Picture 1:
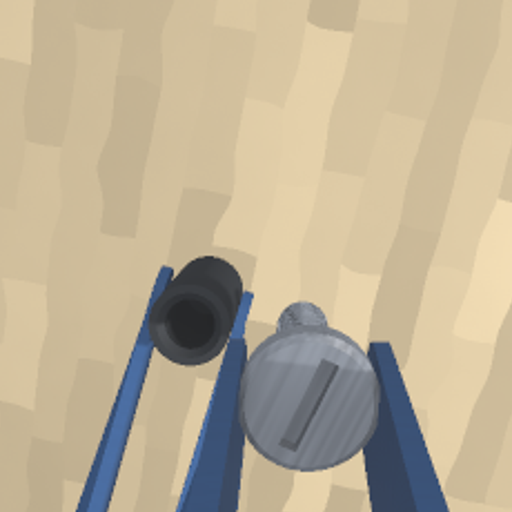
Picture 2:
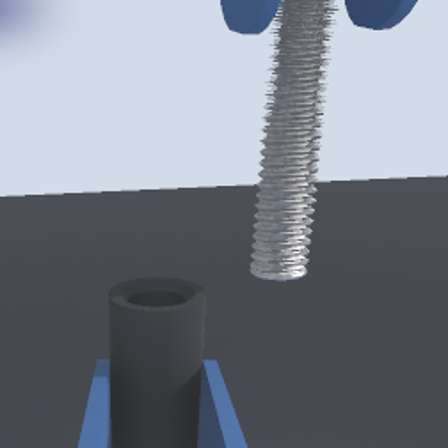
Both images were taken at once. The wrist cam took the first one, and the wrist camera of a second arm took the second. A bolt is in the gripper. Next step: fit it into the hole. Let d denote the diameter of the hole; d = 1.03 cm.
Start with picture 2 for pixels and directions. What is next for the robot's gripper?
Tilt the bolt's rear end 3° closer to the camera, pivoting on its leading end. Shift the bolt 20 mm left and 10 mm closer to the camera. Then slide it straight in.
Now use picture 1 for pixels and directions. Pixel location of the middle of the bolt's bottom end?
(301, 325)
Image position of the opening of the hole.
(189, 325)
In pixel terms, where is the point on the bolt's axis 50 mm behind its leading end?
(307, 388)
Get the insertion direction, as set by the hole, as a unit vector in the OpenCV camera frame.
[0.11, -0.35, 0.93]
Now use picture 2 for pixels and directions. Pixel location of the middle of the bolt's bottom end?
(277, 273)
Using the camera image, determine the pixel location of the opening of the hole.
(156, 292)
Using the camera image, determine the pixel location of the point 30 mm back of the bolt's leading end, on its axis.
(297, 85)
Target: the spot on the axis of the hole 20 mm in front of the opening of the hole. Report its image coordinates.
(158, 171)
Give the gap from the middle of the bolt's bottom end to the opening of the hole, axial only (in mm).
1 mm
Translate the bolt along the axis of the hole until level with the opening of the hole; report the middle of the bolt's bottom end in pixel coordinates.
(277, 277)
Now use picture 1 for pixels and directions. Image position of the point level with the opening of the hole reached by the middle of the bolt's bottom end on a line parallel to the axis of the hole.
(301, 324)
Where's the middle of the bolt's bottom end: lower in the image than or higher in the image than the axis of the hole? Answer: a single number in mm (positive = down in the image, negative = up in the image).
-1
